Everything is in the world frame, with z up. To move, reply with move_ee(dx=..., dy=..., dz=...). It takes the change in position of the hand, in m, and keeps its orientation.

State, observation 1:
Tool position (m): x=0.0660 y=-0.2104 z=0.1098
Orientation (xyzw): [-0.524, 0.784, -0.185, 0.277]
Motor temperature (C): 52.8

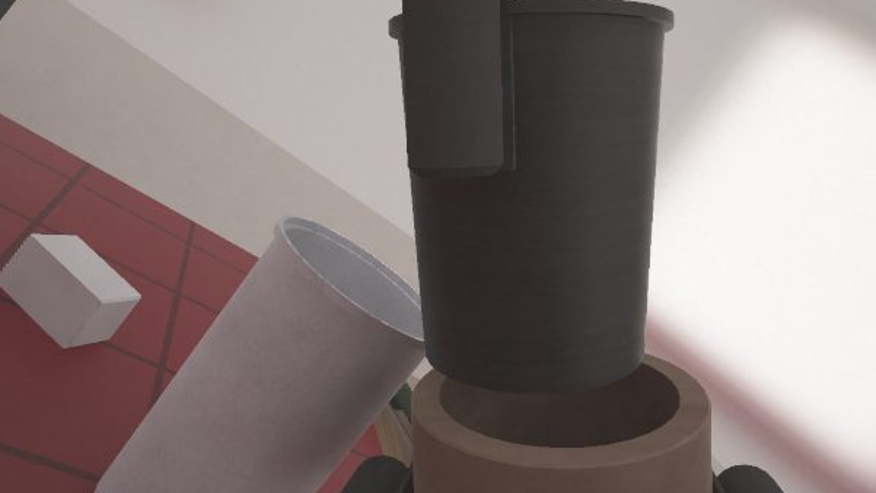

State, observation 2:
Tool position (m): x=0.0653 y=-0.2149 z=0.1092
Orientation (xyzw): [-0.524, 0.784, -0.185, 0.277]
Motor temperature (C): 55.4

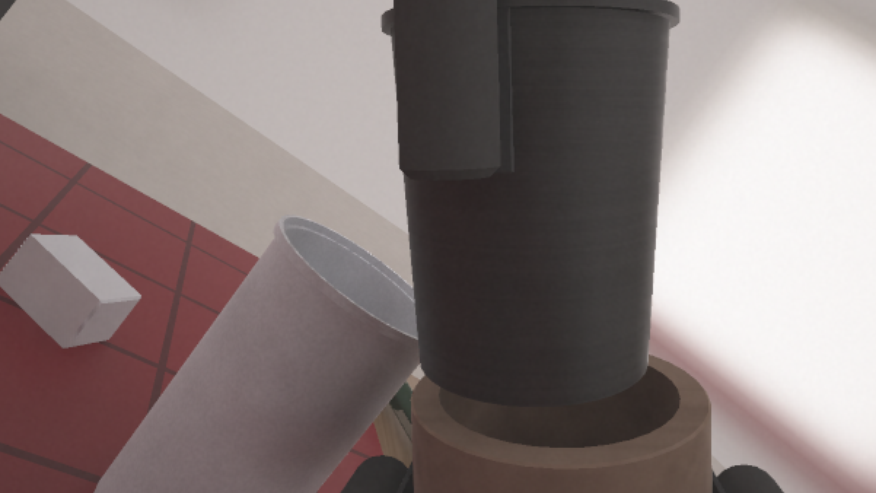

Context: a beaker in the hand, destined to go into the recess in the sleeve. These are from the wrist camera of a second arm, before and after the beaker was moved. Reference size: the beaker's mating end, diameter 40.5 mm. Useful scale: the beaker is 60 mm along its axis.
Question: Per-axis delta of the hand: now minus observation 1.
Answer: x=-0.0007 y=-0.0045 z=-0.0006
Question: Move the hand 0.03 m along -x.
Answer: move_ee(dx=-0.0300, dy=0.0000, dz=0.0000)
